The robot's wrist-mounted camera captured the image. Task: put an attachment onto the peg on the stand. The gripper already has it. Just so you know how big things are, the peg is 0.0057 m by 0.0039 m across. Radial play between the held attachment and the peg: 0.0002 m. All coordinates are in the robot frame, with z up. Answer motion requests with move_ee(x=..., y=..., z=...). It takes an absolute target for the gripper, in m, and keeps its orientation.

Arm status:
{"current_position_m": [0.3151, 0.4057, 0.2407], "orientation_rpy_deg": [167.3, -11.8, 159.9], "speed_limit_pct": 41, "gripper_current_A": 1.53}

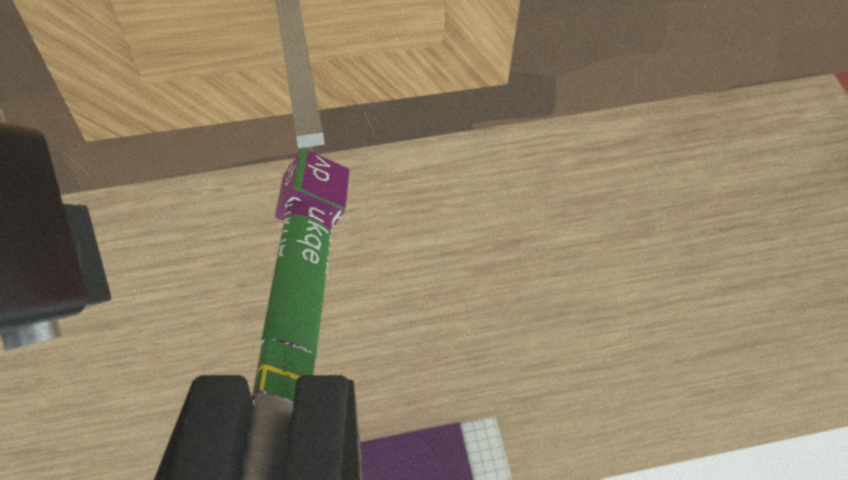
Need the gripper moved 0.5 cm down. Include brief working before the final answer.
Now at [0.3151, 0.4057, 0.2407]
Move by [0.0000, 0.0000, -0.0050]
x: 0.3151 + 0.0000 = 0.3151
y: 0.4057 + 0.0000 = 0.4057
z: 0.2407 - 0.0050 = 0.2357
Final answer: move_ee(x=0.3151, y=0.4057, z=0.2357)
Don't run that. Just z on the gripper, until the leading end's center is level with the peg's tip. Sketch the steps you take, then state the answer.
Now at [0.3151, 0.4057, 0.2407]
Move by [0.0000, 0.0000, -0.0128]
x: 0.3151 + 0.0000 = 0.3151
y: 0.4057 + 0.0000 = 0.4057
z: 0.2407 - 0.0128 = 0.2279
Final answer: move_ee(x=0.3151, y=0.4057, z=0.2279)
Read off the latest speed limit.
41%
